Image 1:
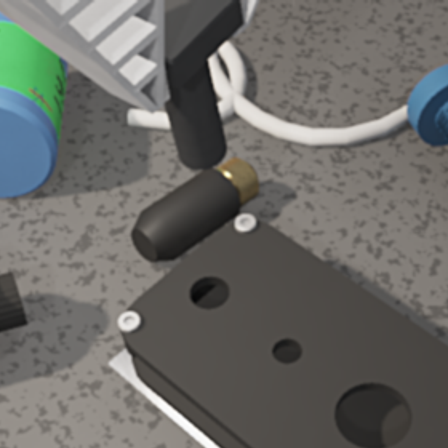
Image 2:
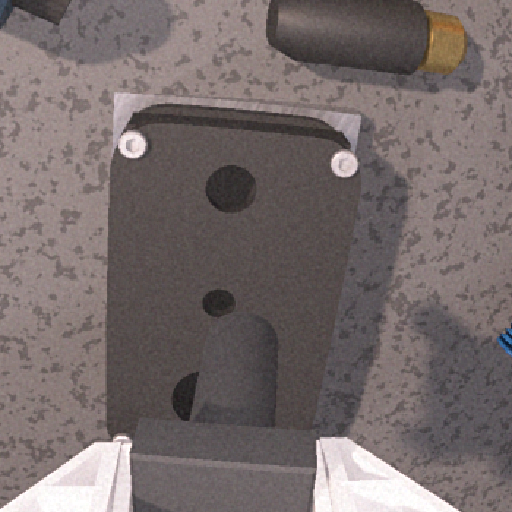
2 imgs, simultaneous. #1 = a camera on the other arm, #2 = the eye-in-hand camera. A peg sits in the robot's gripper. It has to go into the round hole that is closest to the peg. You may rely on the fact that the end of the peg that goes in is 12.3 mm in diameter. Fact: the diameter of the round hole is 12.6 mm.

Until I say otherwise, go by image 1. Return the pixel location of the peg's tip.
(202, 150)
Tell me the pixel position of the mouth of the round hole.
(209, 292)
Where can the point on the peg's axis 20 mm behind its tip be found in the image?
(187, 91)
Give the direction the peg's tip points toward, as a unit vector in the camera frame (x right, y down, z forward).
[0.15, 0.44, 0.89]
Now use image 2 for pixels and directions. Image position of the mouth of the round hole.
(231, 189)
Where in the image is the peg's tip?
(242, 343)
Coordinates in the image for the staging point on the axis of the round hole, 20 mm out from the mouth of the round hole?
(233, 220)
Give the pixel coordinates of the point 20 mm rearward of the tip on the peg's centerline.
(233, 415)
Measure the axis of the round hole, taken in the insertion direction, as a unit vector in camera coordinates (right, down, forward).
[0.01, -0.54, 0.84]
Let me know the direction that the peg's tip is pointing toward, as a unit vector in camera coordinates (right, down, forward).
[0.11, -0.53, 0.84]
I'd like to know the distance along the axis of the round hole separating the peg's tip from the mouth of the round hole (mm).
61.9
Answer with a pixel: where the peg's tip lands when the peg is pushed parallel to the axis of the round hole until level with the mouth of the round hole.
(231, 208)
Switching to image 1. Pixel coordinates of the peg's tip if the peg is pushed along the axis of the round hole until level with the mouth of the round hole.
(222, 299)
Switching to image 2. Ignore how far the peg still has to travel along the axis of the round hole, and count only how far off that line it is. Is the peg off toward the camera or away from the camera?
away from the camera
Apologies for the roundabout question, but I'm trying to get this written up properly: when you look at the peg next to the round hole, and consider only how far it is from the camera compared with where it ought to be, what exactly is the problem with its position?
It's too far from the camera
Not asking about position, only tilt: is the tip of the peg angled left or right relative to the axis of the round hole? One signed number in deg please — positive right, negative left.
6
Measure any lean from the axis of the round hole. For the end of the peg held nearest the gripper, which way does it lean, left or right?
left
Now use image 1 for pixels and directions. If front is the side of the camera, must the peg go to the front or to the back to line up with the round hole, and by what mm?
To the back, 3.4 mm.
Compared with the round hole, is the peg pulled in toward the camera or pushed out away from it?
Pulled in
